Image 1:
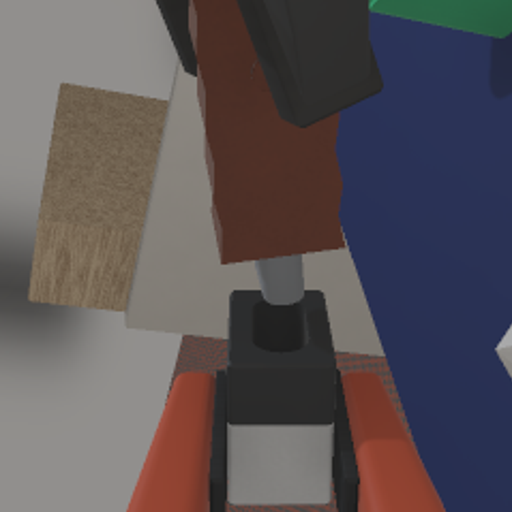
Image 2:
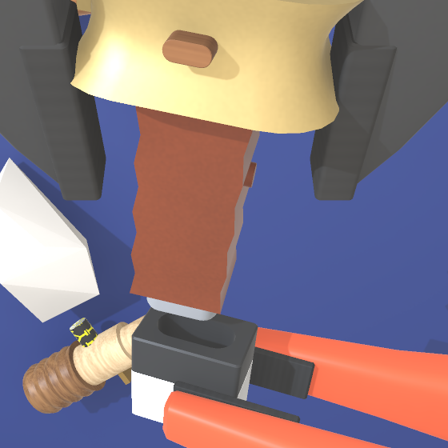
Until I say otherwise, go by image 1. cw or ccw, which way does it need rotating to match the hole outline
cw

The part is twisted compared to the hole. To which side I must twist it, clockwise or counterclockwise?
Clockwise

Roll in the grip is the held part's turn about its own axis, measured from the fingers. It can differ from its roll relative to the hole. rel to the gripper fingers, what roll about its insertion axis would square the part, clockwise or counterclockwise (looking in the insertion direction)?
counterclockwise

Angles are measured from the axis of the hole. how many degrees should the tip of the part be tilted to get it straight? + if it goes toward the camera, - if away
+4°

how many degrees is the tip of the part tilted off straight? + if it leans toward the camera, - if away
-4°

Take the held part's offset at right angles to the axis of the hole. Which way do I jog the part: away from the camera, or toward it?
toward

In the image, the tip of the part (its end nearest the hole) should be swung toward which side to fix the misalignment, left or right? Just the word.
left
